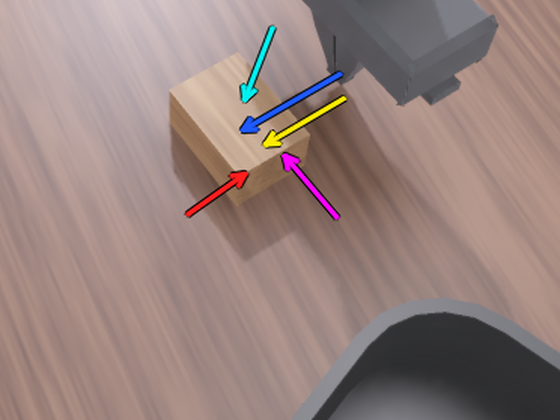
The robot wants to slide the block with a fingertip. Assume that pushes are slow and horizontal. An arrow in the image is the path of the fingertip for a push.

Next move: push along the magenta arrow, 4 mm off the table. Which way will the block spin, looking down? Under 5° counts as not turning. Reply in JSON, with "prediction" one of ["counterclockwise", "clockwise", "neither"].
{"prediction": "counterclockwise"}
